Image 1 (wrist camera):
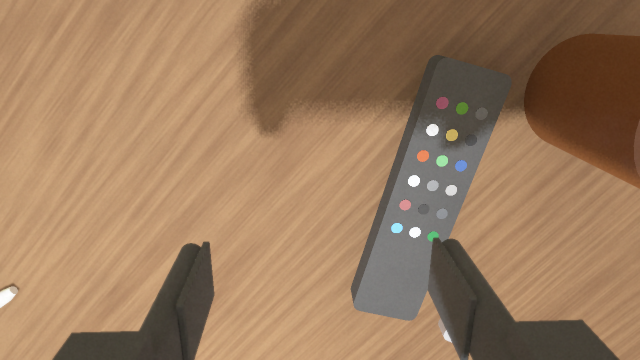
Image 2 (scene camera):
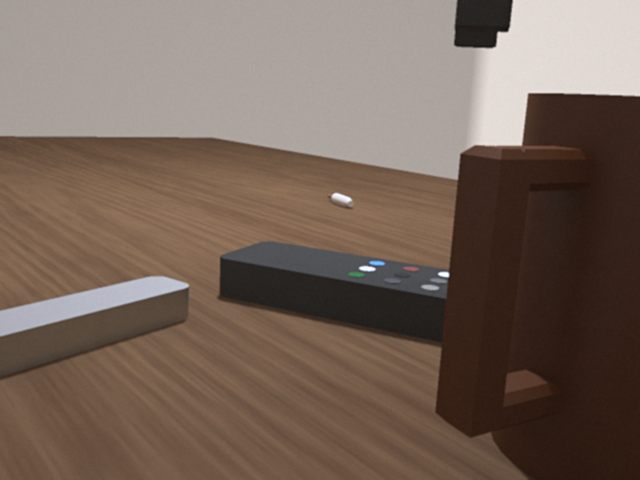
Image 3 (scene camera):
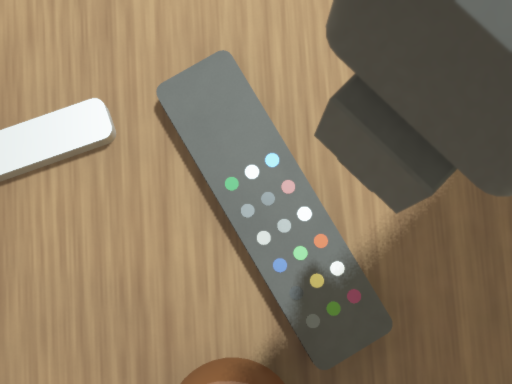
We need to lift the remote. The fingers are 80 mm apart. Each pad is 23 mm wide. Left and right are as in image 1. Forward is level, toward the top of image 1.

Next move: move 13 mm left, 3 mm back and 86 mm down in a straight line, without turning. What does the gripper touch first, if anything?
Nothing
